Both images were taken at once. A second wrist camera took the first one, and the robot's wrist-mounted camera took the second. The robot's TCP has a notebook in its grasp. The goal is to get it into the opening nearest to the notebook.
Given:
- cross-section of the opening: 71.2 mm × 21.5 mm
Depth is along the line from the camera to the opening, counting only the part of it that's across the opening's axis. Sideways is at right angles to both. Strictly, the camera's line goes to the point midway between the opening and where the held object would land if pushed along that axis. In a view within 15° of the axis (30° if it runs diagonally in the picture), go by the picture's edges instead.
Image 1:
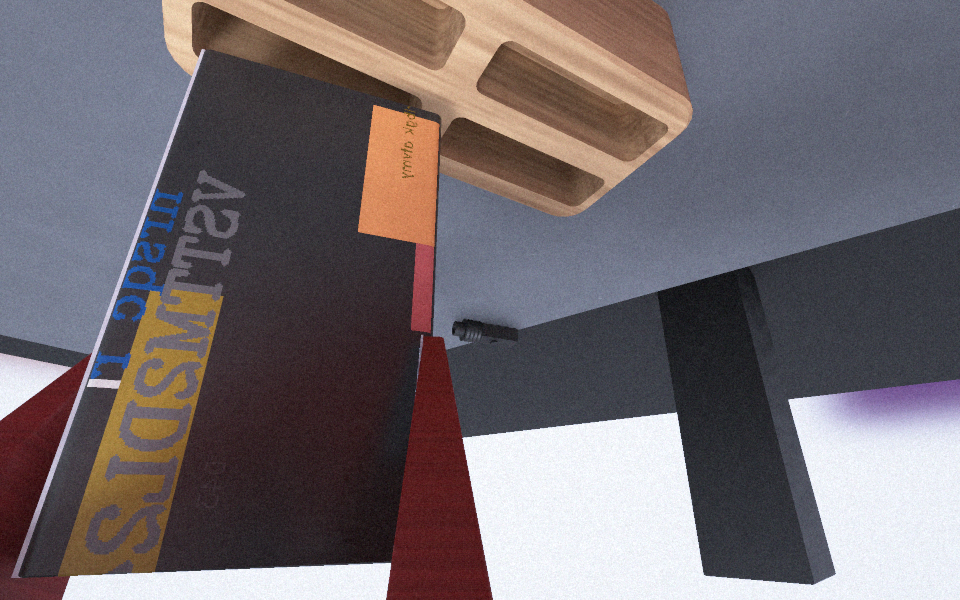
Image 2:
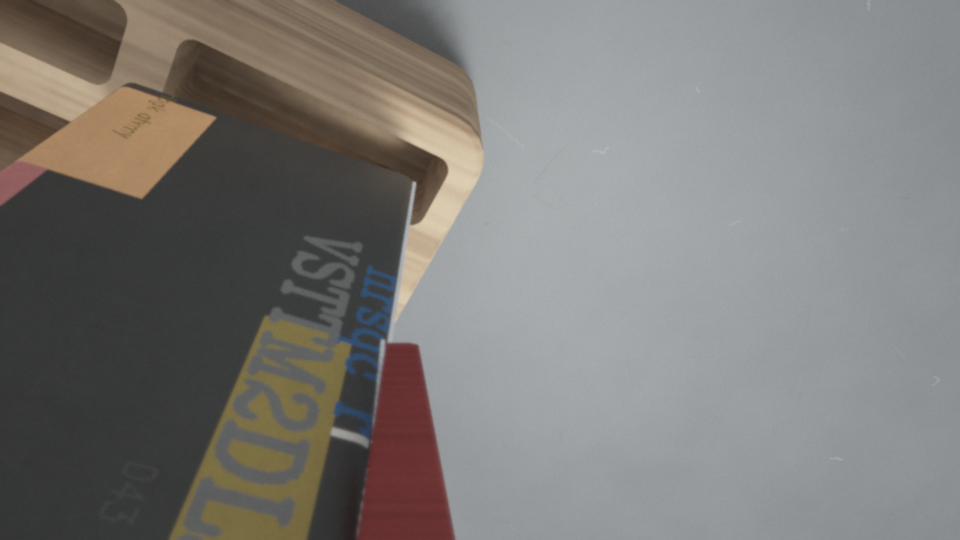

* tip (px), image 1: (329, 107)
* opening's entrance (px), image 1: (313, 79)
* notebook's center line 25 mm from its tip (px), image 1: (318, 170)
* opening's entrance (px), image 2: (308, 138)
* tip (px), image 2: (265, 167)
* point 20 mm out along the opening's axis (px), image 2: (295, 170)
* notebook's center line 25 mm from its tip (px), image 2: (238, 211)
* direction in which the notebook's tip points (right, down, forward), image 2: [-0.01, -0.49, 0.87]
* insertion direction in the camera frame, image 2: [-0.04, -0.52, 0.86]
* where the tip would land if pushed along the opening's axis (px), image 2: (276, 145)
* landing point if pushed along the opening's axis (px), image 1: (337, 76)

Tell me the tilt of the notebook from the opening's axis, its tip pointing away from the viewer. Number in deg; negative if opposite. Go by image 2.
1

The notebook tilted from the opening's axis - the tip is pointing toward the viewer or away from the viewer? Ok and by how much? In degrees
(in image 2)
1° away

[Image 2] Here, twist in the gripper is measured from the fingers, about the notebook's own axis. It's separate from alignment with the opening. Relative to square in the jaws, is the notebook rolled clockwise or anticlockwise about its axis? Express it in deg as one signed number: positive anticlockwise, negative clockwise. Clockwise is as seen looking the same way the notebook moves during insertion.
-20

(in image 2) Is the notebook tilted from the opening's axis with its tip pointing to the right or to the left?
right

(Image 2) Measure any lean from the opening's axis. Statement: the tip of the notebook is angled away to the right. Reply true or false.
true

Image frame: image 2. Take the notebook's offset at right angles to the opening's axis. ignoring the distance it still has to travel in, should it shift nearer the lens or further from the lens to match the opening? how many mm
nearer the lens, 5.2 mm

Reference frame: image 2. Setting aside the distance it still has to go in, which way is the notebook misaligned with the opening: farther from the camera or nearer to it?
Farther

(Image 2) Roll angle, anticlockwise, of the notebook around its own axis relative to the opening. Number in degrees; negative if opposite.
8

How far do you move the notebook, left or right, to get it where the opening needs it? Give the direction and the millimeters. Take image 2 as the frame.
6.4 mm right

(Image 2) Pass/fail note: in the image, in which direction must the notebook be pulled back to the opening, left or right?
Right
